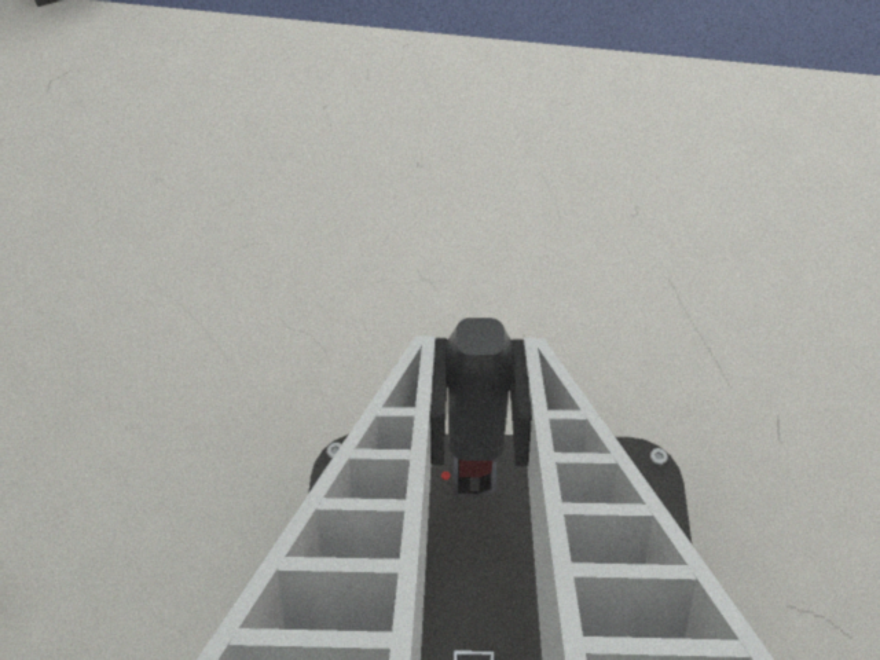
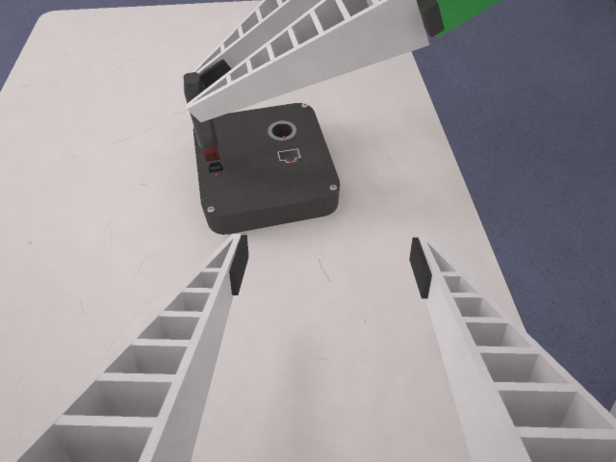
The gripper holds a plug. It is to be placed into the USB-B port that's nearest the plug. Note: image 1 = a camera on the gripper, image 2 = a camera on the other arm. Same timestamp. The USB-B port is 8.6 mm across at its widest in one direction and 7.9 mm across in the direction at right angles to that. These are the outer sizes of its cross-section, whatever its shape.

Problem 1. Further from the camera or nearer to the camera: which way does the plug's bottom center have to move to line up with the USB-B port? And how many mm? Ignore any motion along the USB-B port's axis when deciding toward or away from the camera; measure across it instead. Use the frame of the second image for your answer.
0.0 mm
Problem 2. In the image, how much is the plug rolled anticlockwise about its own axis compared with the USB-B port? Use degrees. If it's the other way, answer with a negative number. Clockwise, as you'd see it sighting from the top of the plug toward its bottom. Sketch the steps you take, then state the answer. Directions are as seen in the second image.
Across its bottom, its midline runs from (205, 157) to (219, 155)
Matched to the USB-B port, that would run from (205, 157) to (219, 155)
So it's rolled about 0°
=> 0
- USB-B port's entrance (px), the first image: (474, 476)
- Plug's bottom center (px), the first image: (475, 461)
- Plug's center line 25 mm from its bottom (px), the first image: (477, 411)
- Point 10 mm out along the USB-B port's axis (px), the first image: (475, 459)
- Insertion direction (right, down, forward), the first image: [0.01, 0.53, 0.85]
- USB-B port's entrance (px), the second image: (215, 167)
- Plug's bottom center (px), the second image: (212, 156)
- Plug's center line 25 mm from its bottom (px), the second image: (203, 123)
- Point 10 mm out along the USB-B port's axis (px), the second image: (212, 155)
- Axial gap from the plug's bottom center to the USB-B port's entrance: 8.7 mm
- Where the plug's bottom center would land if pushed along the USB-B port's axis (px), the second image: (215, 167)
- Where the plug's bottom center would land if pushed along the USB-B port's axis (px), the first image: (474, 476)
